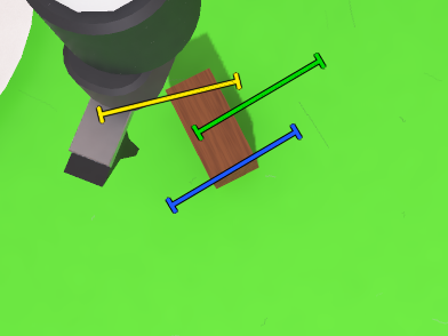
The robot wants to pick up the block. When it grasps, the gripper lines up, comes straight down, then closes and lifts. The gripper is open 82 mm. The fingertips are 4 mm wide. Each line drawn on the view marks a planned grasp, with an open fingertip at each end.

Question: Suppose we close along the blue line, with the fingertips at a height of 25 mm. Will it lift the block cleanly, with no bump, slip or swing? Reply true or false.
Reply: true
